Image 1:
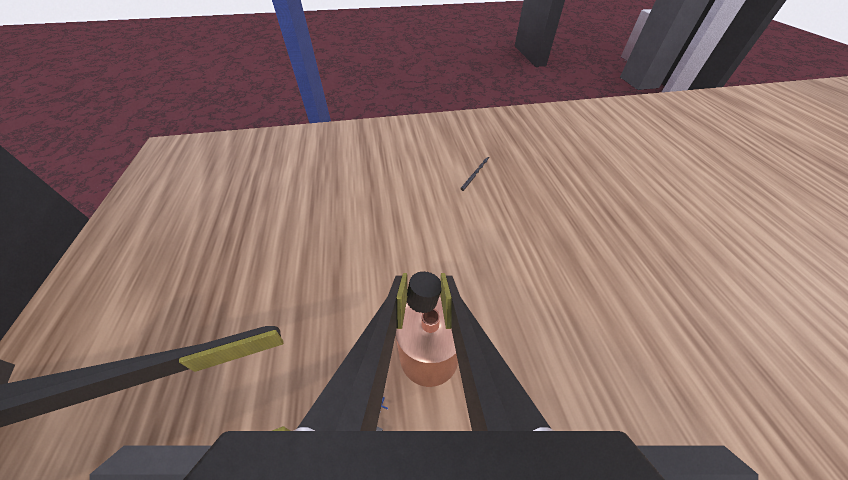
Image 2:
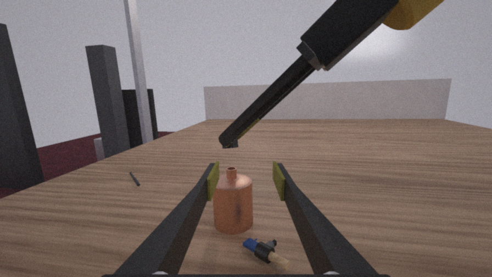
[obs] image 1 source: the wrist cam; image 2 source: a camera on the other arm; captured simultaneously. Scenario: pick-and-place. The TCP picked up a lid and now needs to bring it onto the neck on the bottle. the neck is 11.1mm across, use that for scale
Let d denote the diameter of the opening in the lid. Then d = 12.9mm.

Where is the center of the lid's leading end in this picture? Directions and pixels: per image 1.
(421, 299)

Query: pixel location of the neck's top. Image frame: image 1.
(430, 316)

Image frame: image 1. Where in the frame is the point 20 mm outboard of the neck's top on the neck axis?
(431, 299)

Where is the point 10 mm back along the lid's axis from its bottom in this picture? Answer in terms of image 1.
(424, 287)

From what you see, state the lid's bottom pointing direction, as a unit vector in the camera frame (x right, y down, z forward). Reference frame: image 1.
[-0.17, 0.73, 0.67]

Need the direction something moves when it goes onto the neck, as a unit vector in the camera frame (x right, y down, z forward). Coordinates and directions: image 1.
[0.00, 0.64, 0.77]

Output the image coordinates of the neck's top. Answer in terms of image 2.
(231, 168)

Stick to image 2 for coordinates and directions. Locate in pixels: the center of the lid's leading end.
(230, 147)

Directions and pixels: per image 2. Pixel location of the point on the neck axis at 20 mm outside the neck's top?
(230, 150)

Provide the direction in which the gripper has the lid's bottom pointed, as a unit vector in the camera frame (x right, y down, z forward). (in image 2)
[0.09, 1.00, 0.01]

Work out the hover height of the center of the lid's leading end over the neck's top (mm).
24.6

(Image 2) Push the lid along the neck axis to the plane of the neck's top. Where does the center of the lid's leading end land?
(231, 170)

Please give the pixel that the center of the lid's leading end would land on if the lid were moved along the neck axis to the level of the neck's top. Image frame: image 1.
(421, 320)

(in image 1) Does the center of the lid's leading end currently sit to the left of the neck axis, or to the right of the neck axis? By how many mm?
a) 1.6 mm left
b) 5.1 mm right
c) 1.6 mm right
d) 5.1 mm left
d

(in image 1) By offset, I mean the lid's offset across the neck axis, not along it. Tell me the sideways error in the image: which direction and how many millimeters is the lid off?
Left, 5.1 mm

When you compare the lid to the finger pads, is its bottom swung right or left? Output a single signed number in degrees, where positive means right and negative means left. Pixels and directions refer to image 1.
-10

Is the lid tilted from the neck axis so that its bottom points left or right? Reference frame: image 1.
left

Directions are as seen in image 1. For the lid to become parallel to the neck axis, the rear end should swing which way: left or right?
left

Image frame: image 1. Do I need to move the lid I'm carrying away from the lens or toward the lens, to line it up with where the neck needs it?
I need to move it away from the lens.

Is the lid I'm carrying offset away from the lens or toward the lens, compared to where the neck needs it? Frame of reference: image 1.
It's offset toward the lens.

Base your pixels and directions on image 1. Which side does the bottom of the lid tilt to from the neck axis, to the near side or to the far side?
near side

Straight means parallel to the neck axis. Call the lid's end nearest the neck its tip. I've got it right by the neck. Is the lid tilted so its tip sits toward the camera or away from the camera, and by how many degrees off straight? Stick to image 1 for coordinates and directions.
Tip toward the camera, 8°

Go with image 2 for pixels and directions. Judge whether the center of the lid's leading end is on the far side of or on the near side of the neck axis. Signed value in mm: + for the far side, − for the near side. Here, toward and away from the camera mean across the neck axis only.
-5.8
